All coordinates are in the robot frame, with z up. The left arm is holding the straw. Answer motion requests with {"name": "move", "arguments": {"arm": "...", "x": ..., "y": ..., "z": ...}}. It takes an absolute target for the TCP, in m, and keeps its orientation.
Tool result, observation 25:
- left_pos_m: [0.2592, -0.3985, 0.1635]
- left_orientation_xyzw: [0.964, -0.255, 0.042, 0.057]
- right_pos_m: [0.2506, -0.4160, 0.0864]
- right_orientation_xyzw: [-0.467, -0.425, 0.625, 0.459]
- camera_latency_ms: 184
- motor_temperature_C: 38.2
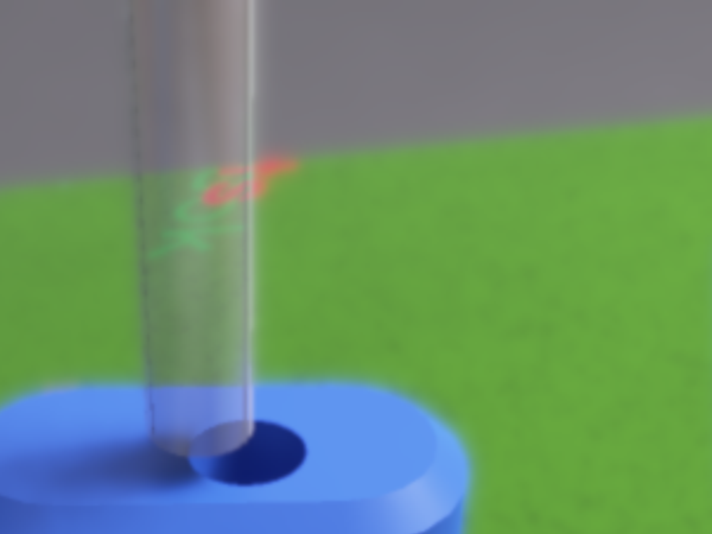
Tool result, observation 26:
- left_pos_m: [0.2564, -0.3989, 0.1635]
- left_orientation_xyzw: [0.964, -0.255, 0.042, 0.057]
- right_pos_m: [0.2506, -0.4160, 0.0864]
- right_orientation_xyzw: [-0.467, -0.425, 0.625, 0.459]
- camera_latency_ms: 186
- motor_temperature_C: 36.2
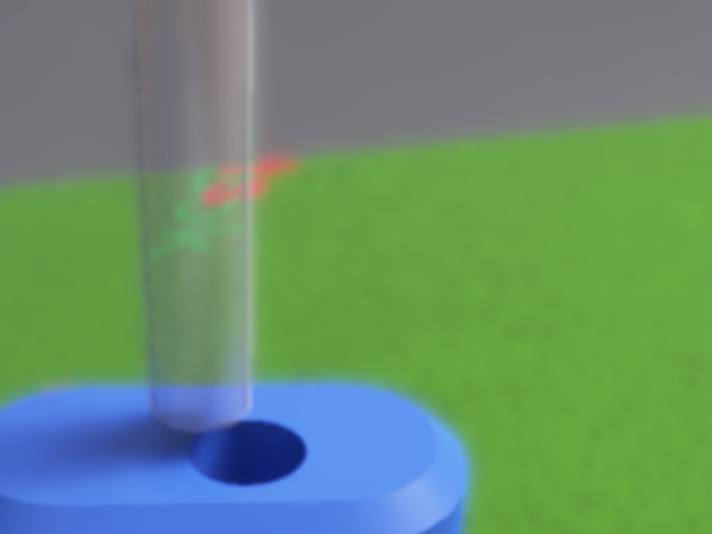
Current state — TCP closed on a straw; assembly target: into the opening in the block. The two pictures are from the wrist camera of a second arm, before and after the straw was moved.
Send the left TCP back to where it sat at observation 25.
{"name": "move", "arguments": {"arm": "left", "x": 0.2592, "y": -0.3985, "z": 0.1635}}
